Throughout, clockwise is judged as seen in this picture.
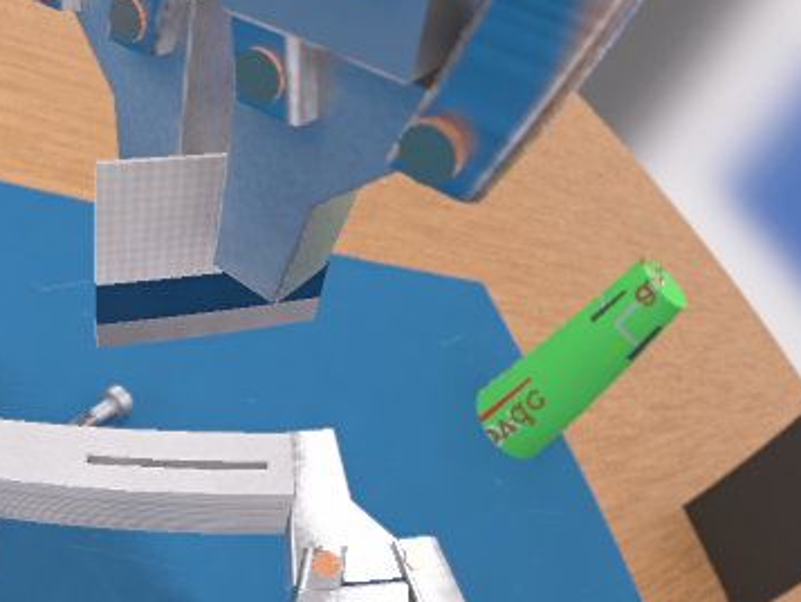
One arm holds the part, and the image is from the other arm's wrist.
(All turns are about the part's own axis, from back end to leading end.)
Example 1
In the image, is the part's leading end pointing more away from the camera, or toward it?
Away
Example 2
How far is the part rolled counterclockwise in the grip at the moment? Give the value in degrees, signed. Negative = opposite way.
-32
